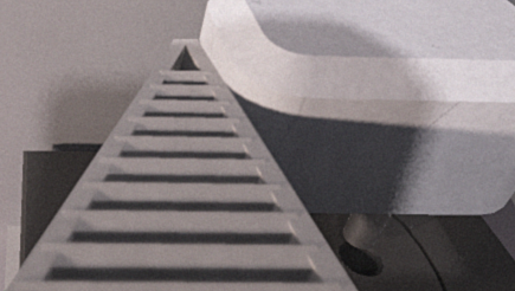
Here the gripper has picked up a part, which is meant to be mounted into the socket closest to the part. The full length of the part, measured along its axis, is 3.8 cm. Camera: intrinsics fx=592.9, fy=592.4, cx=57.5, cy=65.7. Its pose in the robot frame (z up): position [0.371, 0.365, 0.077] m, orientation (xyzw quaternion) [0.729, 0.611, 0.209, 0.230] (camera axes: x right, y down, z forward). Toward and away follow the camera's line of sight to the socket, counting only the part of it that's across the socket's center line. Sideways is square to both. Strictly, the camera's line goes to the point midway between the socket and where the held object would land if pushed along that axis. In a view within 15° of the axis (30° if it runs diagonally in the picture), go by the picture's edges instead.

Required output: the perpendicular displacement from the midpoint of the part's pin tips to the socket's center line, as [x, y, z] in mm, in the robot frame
[0.0, -0.1, 2.4]
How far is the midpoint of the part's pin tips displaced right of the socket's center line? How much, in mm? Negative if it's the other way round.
-1.3
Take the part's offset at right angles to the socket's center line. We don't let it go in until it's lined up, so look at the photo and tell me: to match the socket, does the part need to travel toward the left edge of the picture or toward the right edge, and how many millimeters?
Toward the right edge, 1.3 mm
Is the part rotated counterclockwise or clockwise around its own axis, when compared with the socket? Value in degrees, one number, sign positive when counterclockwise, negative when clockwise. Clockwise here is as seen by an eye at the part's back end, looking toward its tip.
0
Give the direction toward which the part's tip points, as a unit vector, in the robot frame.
[0.98, -0.21, 0.00]
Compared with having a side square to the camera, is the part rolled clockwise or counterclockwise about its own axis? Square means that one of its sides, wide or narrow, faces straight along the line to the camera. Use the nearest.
counterclockwise
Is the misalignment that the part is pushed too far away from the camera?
Yes
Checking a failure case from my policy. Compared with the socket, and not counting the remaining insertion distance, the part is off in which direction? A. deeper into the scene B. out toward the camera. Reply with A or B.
A
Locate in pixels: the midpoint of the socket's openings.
(296, 257)
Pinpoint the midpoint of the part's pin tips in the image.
(294, 238)
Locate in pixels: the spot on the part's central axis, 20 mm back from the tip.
(338, 138)
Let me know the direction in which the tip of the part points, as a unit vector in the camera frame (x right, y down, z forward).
[-0.04, 0.81, 0.59]
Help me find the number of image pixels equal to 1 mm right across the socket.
7.7
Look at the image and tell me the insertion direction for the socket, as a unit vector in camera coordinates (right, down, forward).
[-0.04, 0.81, 0.59]
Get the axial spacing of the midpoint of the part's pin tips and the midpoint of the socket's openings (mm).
1.4
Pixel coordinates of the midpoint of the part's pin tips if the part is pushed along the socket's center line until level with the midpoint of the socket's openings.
(291, 244)
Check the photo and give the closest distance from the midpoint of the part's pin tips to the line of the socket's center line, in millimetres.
2.4
